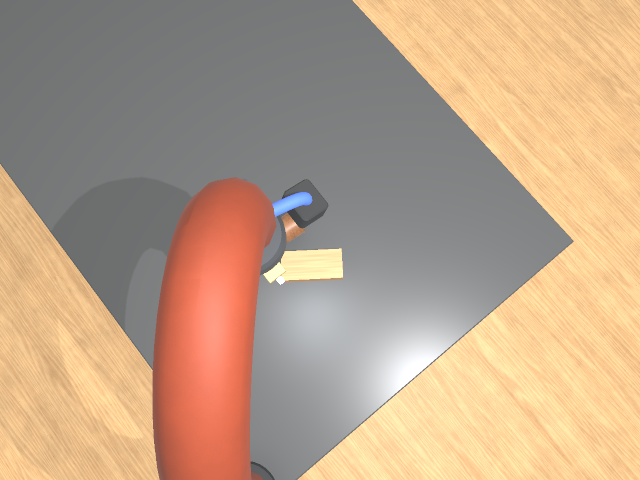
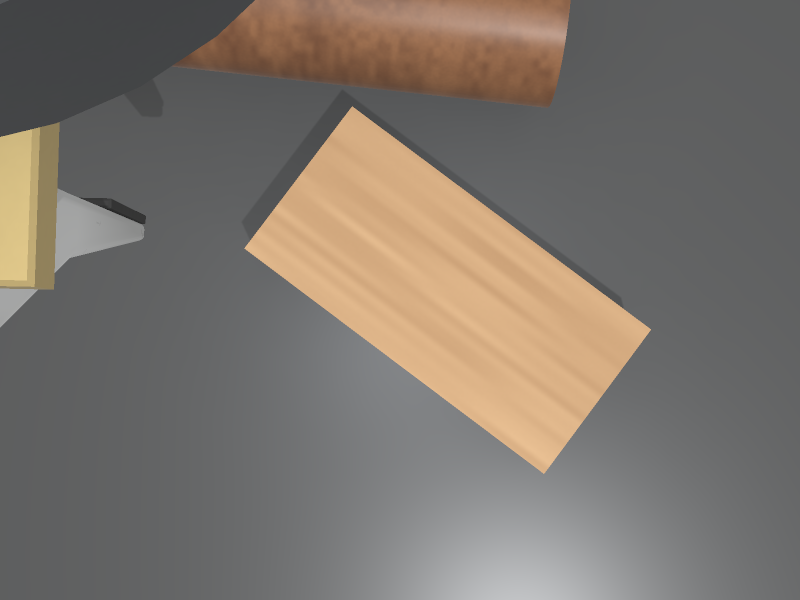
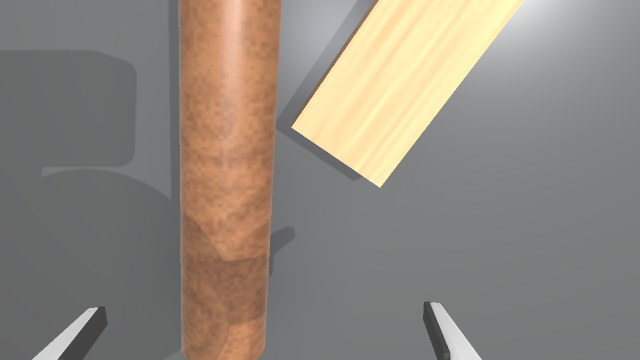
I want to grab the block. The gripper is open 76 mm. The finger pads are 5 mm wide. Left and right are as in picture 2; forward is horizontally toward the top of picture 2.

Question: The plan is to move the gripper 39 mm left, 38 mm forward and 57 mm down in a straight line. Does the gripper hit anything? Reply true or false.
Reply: false
